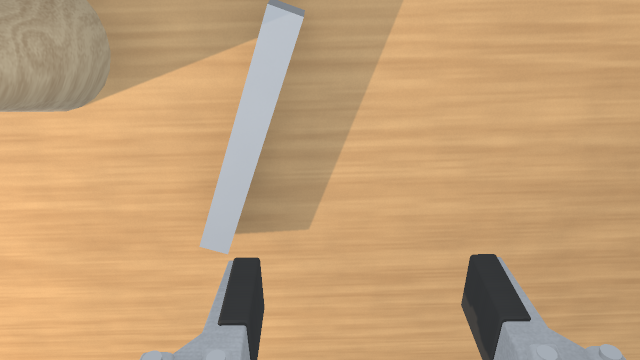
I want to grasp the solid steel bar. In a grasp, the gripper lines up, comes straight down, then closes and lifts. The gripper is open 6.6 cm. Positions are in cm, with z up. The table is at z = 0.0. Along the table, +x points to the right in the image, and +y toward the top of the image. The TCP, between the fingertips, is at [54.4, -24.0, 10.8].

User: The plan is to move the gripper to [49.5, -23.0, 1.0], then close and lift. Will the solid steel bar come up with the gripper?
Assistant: Yes

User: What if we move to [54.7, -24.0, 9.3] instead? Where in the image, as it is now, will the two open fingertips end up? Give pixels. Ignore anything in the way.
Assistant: [273, 254] and [459, 252]

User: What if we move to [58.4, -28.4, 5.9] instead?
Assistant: [363, 284] and [504, 282]

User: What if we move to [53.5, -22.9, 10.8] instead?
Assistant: [230, 256] and [441, 253]

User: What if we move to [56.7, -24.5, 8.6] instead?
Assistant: [330, 253] and [507, 250]

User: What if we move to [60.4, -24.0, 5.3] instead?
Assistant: [412, 196] and [564, 194]

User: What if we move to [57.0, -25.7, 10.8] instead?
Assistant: [340, 320] and [532, 318]

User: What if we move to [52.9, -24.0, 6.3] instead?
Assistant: [236, 210] and [396, 208]
